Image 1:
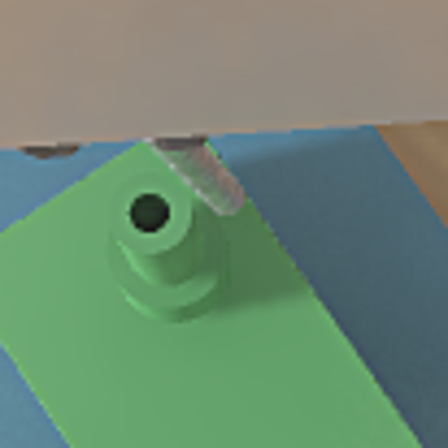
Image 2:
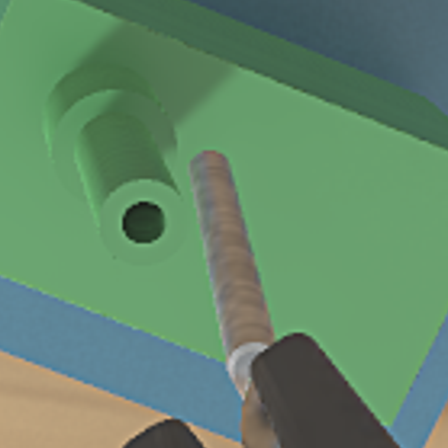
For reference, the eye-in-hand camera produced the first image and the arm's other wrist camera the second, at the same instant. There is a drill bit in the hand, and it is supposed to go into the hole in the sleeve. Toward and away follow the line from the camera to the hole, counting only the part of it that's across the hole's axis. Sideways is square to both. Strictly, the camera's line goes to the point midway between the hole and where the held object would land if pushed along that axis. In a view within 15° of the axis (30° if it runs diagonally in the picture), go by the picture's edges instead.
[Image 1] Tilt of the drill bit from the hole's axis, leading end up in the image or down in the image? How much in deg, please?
1° up
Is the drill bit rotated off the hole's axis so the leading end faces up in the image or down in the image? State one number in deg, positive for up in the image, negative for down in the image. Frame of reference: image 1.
1
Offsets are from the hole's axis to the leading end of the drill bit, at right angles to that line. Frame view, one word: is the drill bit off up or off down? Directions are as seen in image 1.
up
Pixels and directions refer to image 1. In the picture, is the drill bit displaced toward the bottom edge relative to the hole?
No
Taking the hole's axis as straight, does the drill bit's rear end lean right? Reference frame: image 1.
No
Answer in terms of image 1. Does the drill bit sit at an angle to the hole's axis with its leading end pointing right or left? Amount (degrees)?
7° right
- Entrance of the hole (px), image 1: (149, 213)
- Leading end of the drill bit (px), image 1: (227, 198)
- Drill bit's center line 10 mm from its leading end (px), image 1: (202, 172)
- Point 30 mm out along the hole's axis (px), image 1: (105, 119)
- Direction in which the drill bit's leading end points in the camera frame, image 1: [0.15, 0.14, 0.98]
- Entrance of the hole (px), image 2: (143, 222)
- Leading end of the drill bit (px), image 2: (209, 167)
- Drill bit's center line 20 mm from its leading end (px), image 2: (241, 308)
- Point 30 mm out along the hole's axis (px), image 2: (231, 438)
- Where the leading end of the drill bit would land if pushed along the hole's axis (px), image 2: (208, 166)
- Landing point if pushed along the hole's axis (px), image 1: (227, 199)
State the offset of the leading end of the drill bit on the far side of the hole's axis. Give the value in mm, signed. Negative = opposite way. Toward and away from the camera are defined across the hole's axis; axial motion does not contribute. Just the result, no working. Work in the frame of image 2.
-2.0
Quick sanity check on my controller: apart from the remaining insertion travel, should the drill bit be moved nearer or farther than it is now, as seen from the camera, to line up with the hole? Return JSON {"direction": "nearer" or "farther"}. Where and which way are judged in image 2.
{"direction": "farther"}
